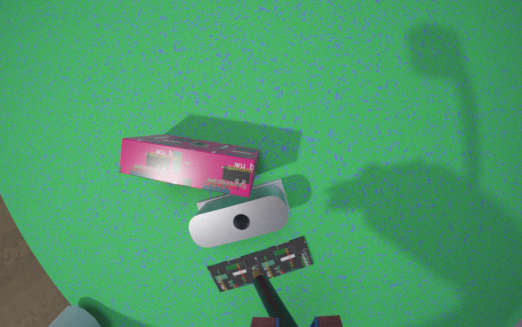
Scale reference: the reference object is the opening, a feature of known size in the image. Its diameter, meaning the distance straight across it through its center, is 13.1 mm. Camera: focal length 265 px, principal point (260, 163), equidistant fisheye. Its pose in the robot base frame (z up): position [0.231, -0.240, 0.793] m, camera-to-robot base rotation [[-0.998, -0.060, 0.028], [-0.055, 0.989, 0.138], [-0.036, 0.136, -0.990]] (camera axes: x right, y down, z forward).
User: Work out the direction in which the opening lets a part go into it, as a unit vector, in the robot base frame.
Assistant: [0.00, 0.00, -1.00]
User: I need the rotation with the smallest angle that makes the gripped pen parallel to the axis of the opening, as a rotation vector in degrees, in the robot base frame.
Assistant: [-5, 16, 0]
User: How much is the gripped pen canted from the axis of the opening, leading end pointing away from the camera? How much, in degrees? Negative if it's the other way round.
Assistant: 8
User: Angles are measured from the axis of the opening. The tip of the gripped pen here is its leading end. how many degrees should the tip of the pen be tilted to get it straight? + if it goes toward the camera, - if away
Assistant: +8°
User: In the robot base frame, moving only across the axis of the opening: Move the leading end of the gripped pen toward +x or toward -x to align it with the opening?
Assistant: +x
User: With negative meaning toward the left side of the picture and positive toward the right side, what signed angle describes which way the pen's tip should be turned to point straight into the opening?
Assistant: +15°
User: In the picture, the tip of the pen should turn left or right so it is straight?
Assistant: right
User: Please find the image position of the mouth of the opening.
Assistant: (241, 222)
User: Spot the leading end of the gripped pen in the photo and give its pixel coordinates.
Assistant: (253, 267)
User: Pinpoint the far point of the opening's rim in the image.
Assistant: (239, 229)
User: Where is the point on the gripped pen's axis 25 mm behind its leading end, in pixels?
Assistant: (265, 289)
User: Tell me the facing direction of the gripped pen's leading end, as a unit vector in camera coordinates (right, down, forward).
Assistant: [-0.25, -0.06, 0.97]
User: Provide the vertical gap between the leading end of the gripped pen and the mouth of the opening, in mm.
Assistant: 62
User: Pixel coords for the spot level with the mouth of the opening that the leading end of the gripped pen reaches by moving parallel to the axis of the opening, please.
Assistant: (258, 226)
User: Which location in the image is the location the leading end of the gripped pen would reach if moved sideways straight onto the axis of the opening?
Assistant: (229, 260)
